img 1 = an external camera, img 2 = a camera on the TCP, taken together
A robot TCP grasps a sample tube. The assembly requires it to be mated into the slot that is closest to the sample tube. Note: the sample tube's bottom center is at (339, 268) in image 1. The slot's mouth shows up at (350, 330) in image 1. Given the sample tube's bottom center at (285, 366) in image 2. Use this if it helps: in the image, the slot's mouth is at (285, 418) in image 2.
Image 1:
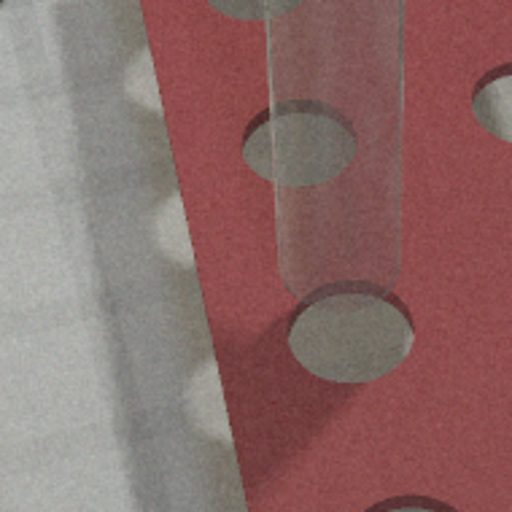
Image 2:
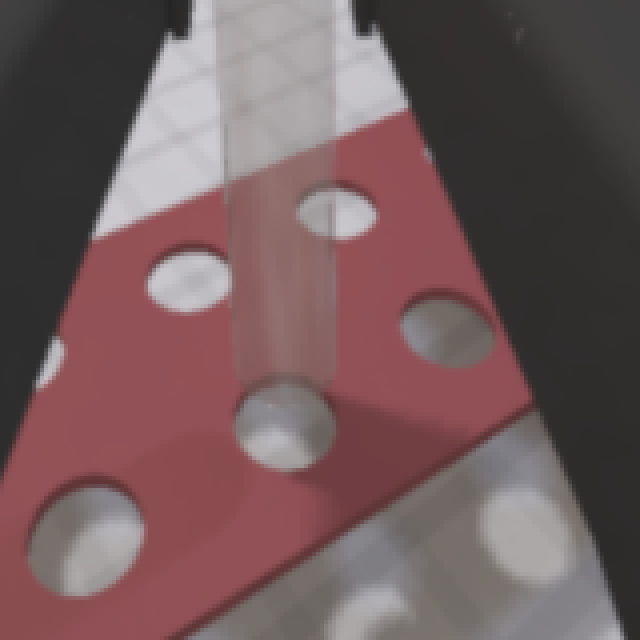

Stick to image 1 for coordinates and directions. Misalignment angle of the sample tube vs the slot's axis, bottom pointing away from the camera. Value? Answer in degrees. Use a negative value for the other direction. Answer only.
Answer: 0
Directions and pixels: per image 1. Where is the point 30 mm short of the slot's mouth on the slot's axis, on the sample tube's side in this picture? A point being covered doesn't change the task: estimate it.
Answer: (345, 153)
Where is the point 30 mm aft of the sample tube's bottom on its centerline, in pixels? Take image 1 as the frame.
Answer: (336, 76)
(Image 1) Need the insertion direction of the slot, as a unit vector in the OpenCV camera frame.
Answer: [0.04, 0.72, 0.70]
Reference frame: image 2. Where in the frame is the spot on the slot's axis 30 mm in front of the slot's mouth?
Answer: (282, 247)
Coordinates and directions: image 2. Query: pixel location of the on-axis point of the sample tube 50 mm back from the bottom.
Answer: (274, 38)
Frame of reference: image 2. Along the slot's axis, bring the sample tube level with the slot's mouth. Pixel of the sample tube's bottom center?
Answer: (286, 425)
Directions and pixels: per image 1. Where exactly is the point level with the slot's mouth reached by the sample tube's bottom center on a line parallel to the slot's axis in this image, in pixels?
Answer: (341, 328)
